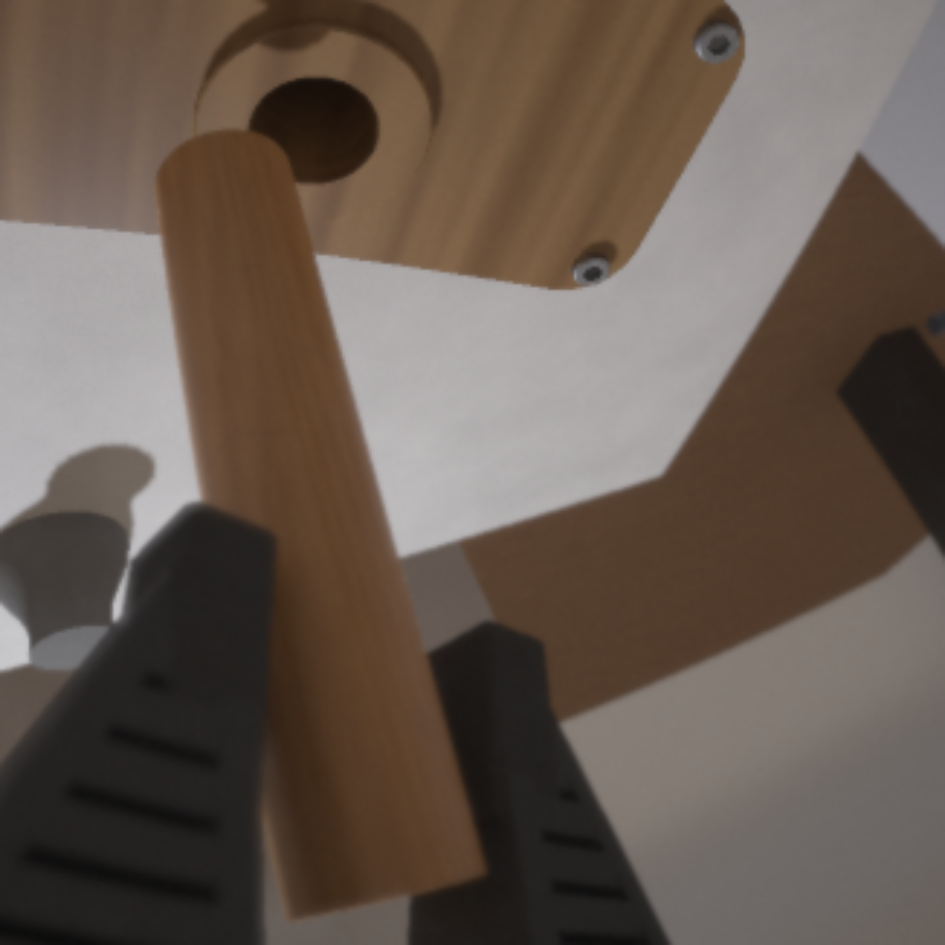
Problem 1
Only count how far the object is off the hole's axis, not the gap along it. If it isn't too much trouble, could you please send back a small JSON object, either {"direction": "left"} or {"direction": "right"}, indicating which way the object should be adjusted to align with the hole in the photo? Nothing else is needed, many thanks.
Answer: {"direction": "right"}
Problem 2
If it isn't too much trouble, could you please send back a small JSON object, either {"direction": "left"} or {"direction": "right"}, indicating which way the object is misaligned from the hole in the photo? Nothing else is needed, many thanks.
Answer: {"direction": "left"}
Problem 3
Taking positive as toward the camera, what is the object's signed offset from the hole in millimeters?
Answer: +1.3 mm
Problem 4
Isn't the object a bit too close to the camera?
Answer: Yes
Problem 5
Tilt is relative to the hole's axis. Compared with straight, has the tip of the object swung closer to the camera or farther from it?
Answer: closer
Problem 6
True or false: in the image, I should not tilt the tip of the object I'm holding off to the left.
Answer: True
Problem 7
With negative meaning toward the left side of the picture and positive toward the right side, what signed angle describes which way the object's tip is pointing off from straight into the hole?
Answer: -10°
